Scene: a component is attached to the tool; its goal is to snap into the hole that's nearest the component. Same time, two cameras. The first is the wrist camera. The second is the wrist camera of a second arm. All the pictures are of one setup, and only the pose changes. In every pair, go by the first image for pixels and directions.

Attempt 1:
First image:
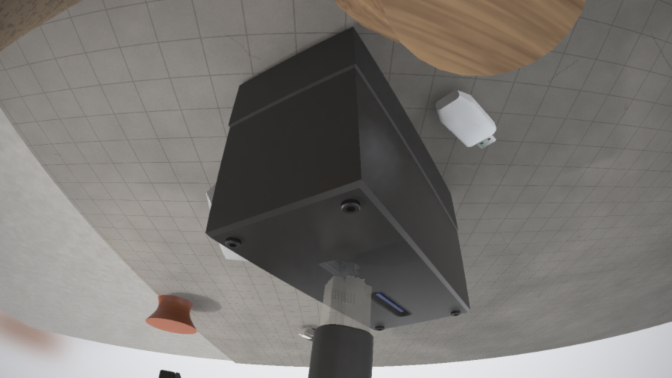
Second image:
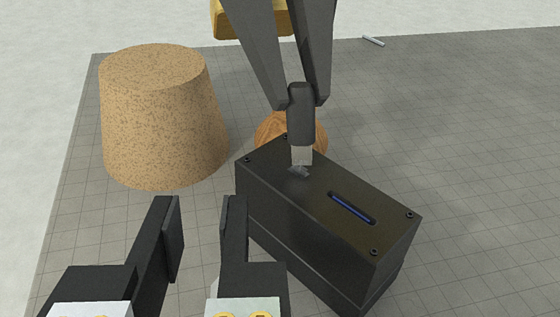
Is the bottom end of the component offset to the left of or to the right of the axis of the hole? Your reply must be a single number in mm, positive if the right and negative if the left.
3

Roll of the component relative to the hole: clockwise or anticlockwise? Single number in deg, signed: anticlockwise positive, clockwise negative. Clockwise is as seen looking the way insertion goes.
38

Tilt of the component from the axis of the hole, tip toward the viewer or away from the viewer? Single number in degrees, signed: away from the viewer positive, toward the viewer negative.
7
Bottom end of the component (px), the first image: (348, 285)

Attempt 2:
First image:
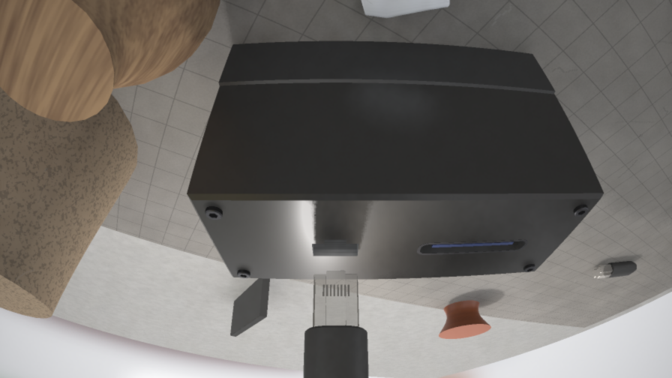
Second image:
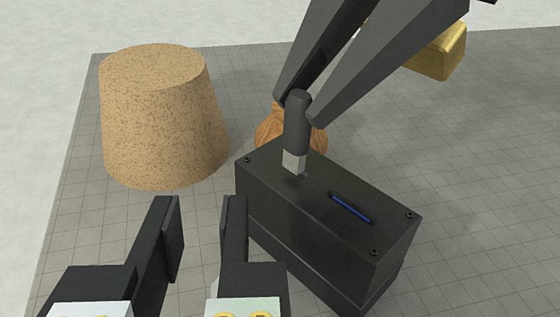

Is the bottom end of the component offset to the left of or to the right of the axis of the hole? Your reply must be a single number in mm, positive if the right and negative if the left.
0

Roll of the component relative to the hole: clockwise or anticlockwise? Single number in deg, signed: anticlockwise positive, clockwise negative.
1

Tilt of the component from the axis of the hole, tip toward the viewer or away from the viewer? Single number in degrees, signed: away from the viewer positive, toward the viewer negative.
0
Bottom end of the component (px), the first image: (335, 278)

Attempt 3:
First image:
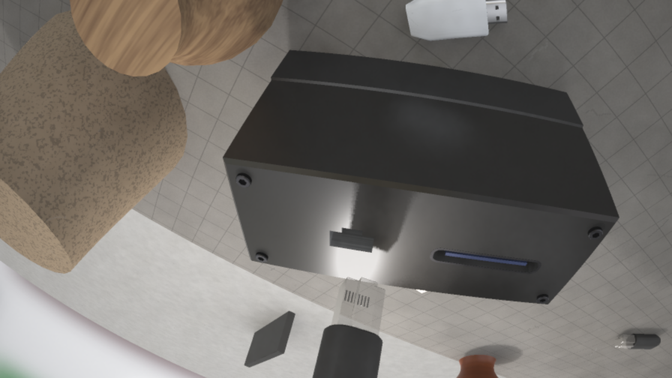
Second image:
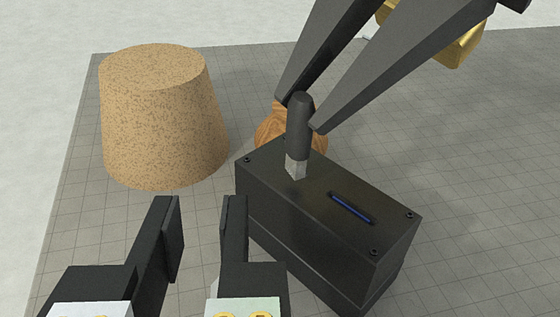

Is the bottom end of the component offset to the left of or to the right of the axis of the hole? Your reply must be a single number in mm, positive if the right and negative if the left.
6

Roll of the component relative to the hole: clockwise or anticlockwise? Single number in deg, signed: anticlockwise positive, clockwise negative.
-18

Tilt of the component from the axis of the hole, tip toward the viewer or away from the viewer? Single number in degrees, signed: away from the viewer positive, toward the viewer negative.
0
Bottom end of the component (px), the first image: (362, 287)

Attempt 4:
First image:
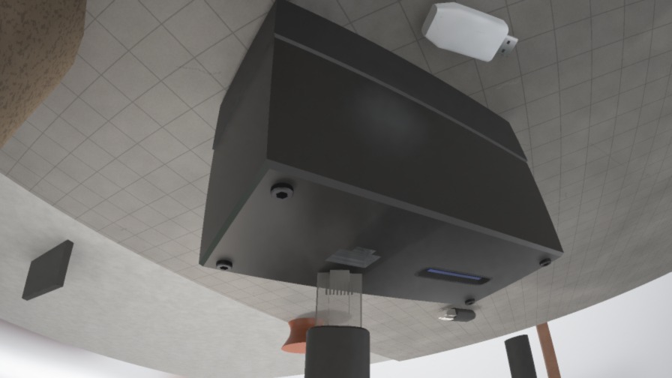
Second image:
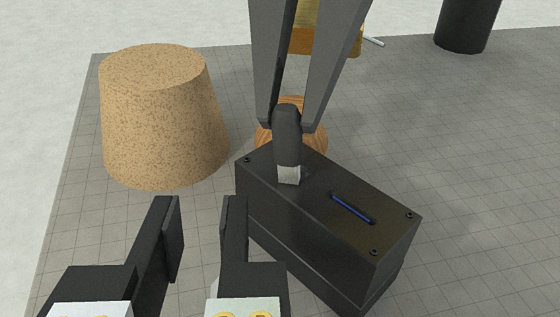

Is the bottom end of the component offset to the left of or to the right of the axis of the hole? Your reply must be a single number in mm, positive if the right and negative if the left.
-4

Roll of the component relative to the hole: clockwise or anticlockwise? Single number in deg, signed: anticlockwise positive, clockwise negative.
32

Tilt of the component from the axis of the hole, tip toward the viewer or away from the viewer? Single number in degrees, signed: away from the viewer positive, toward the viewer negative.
-1
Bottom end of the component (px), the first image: (339, 277)

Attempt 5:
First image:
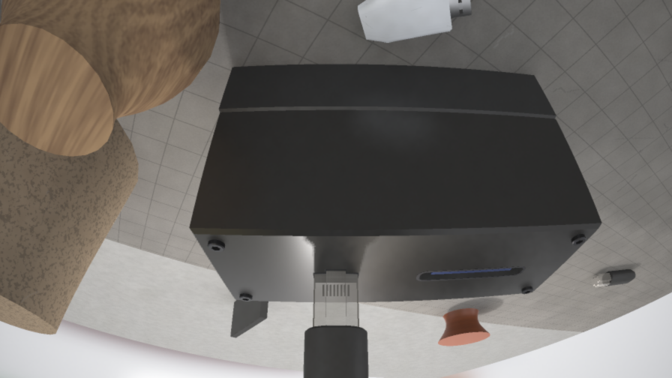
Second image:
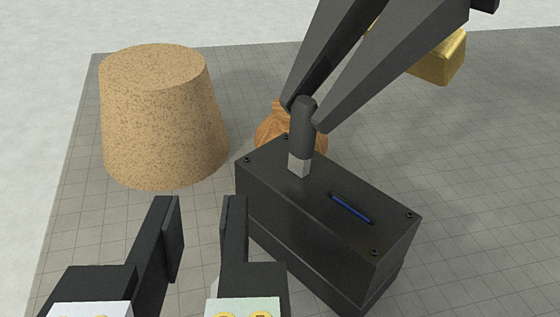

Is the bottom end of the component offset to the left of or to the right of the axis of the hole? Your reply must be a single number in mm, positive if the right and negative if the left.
0

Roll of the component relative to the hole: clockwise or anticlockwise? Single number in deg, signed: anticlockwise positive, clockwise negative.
0

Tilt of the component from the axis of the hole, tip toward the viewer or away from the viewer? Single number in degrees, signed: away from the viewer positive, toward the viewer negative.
0
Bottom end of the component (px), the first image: (336, 278)

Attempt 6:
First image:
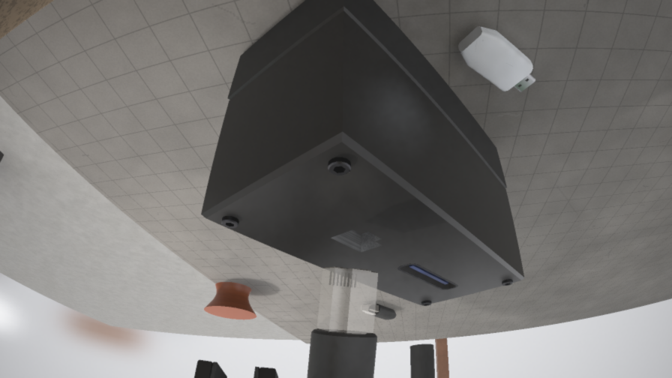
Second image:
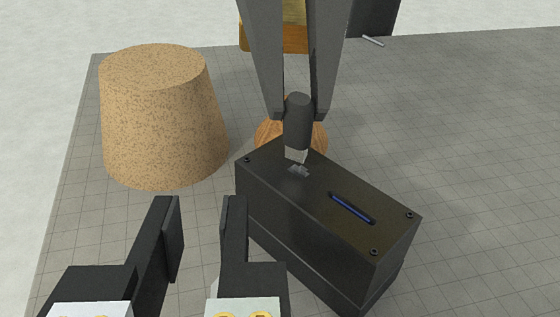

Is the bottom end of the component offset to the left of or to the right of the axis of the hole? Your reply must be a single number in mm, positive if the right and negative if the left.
-2

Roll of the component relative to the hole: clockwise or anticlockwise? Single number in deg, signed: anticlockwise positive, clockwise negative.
21

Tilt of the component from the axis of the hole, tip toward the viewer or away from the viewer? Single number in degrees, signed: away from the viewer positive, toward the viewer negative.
-15
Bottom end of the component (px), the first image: (350, 269)
